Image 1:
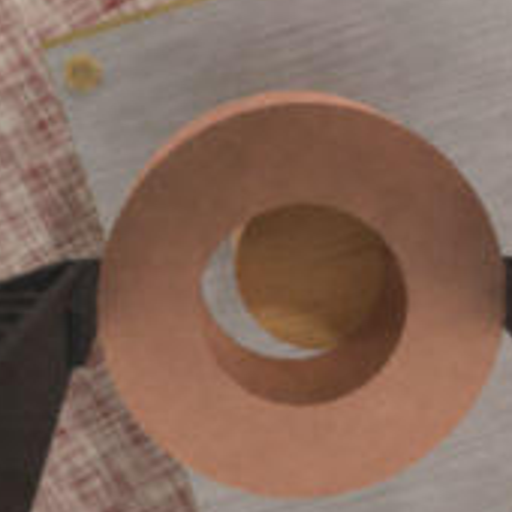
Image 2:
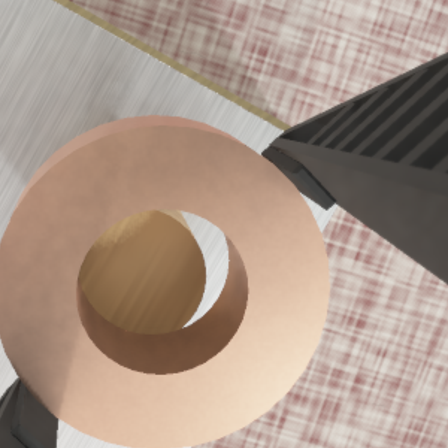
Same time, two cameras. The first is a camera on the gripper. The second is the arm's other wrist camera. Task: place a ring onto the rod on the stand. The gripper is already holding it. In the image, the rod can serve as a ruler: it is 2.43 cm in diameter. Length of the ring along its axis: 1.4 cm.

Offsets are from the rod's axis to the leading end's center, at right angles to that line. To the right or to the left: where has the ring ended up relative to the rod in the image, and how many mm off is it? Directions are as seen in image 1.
To the left, 4.1 mm
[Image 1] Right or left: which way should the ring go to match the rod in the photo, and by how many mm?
Right, 4.1 mm
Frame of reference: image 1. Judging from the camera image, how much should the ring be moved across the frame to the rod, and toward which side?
4.1 mm toward the right
